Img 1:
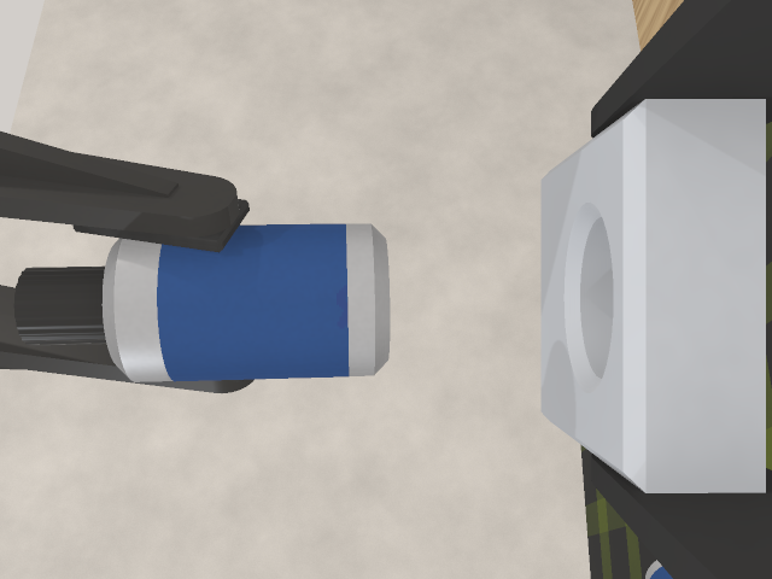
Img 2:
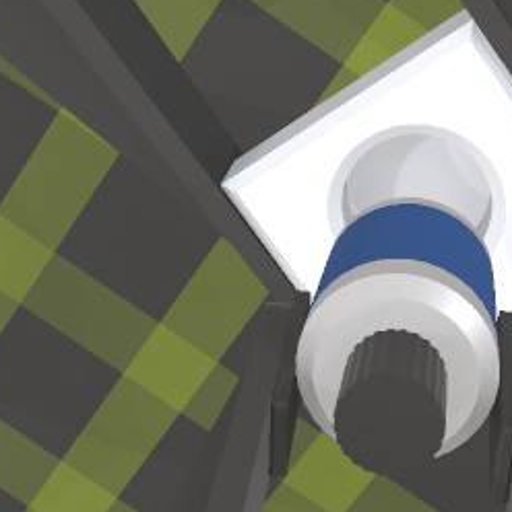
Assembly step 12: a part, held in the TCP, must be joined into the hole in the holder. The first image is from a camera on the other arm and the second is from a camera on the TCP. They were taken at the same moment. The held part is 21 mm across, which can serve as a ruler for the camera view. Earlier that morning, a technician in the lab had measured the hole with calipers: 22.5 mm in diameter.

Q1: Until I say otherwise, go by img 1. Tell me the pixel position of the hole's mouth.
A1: (585, 297)
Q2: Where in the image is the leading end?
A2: (386, 299)
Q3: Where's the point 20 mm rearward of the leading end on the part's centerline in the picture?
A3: (240, 302)
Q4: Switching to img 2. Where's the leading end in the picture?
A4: (410, 272)
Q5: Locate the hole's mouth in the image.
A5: (415, 210)
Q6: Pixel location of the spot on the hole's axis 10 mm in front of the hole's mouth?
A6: (414, 231)
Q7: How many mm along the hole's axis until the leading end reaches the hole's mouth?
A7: 27.8 mm
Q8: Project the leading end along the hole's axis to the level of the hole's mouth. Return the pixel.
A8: (415, 207)
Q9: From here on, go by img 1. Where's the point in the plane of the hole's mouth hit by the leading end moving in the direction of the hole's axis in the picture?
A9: (586, 299)
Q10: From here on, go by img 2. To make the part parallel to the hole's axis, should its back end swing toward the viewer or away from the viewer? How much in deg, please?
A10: away, 3°
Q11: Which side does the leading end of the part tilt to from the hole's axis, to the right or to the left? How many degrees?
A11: right, 1°
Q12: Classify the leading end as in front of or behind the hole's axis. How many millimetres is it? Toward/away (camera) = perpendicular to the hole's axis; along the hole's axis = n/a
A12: in front, 0.4 mm
